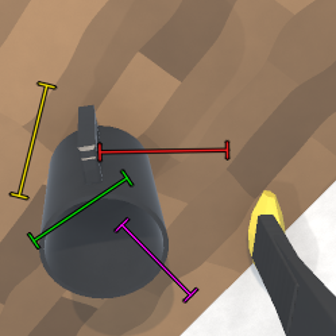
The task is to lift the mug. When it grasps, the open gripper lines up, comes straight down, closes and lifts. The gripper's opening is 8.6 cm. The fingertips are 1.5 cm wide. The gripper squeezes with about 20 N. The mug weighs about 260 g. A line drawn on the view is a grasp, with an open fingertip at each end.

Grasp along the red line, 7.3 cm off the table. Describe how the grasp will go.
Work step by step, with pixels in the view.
Open fingertips: (99, 152) and (227, 150)
Way in: a finger hits the mug at (93, 173).
Answer: A finger hits the mug on the way in.
